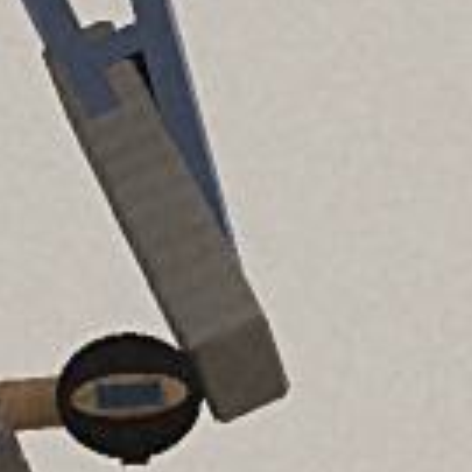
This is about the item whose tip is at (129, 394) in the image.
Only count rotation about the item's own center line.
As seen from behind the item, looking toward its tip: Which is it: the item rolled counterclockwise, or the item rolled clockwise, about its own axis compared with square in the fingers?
counterclockwise
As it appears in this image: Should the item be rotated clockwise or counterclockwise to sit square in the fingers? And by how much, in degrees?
19.0° counterclockwise
